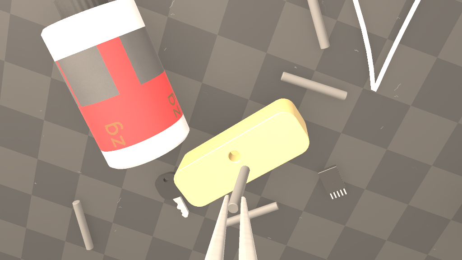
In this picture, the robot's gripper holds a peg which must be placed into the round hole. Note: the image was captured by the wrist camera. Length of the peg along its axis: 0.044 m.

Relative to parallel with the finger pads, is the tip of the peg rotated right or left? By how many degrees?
right, 7 degrees
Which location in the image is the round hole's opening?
(234, 156)
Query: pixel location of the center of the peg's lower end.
(245, 169)
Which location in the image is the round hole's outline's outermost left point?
(228, 155)
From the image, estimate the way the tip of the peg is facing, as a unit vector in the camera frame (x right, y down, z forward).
[0.16, -0.35, 0.92]
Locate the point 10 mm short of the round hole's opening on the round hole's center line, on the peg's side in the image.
(232, 163)
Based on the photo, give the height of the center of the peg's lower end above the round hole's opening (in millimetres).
16.1 mm
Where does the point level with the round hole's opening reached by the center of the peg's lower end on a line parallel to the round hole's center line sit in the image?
(246, 158)
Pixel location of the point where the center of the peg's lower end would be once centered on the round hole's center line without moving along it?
(231, 168)
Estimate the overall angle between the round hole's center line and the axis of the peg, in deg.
4 degrees
